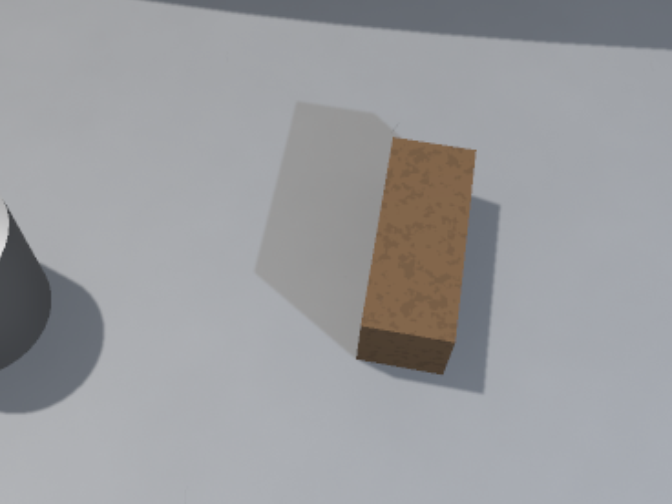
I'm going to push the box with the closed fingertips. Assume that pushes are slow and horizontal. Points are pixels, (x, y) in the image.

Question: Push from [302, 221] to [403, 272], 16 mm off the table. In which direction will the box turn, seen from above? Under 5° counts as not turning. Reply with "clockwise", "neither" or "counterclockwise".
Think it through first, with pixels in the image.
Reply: In the image, it goes mostly right.
The center of mass is at [417, 252].
The push's line passes below the center of mass.
Pushing right, below the center of mass, turns it counterclockwise.
Answer: counterclockwise
